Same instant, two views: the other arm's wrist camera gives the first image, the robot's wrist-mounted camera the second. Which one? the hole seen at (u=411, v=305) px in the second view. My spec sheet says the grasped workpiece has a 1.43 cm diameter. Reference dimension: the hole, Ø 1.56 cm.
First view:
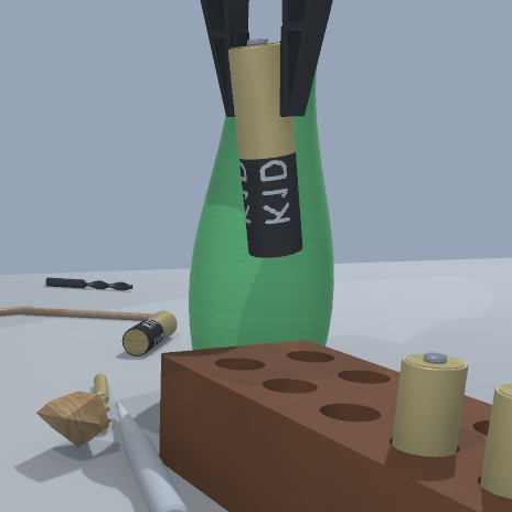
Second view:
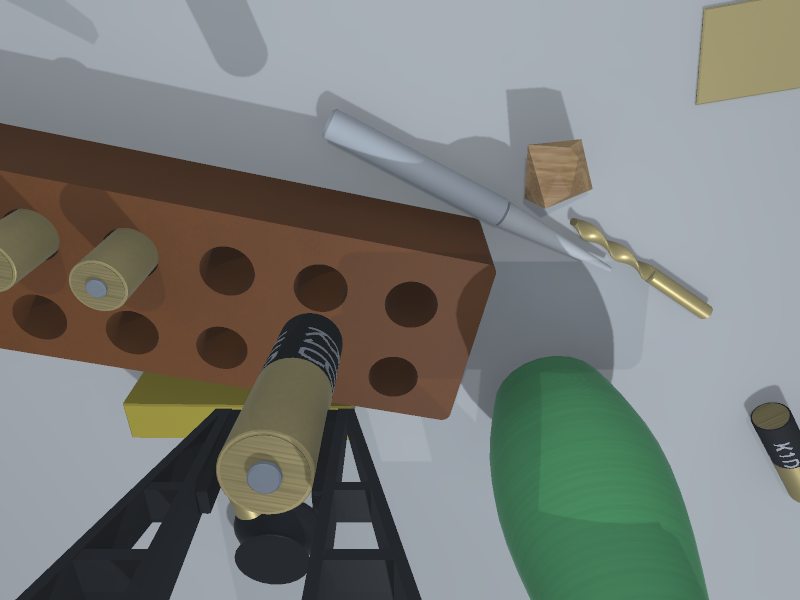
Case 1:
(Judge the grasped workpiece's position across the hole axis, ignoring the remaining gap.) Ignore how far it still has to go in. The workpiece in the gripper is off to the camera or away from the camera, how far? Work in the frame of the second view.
To the camera, 8.8 mm.
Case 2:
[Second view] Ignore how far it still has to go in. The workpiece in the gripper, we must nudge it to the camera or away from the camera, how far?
Away from the camera, 8.8 mm.
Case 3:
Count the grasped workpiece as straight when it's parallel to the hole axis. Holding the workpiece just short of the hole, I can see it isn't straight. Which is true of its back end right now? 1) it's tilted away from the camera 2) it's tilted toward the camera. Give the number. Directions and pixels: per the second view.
2
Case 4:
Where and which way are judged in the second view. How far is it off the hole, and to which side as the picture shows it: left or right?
24.4 mm to the left
